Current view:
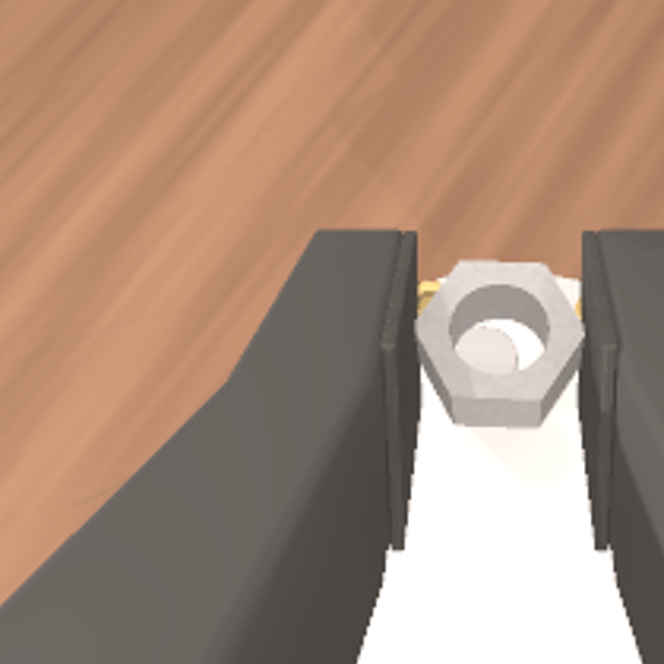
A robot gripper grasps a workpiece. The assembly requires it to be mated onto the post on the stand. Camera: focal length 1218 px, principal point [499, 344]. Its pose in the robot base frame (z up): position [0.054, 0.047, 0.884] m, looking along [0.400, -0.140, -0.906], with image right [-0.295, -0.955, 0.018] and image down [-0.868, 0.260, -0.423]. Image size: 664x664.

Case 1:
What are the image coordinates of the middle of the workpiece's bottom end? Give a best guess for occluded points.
[499, 361]
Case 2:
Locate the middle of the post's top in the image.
[483, 356]
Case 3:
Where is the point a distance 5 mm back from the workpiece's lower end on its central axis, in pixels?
[499, 337]
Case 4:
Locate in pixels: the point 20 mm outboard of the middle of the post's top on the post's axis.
[484, 270]
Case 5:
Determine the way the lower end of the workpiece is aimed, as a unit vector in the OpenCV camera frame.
[0.00, 0.42, 0.91]
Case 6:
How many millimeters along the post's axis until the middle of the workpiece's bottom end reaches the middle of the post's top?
24 mm
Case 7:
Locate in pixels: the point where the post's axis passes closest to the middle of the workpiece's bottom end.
[484, 248]
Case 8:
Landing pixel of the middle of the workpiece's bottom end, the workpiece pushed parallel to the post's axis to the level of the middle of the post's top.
[495, 454]
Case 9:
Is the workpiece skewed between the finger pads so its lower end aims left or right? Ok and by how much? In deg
0 deg
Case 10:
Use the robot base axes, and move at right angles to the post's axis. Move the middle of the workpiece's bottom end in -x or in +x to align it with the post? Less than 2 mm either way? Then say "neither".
+x
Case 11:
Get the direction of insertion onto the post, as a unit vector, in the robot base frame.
[0.00, 0.00, -1.00]
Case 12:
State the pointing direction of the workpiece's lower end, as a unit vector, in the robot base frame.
[-0.01, -0.02, -1.00]
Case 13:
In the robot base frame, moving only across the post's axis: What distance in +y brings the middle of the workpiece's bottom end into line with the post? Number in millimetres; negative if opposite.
-2
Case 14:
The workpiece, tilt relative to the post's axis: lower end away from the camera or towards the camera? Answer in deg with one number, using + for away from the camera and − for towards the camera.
0
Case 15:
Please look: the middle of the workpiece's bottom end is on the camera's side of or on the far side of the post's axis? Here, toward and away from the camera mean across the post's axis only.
camera's side
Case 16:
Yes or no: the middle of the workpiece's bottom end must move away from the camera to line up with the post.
yes
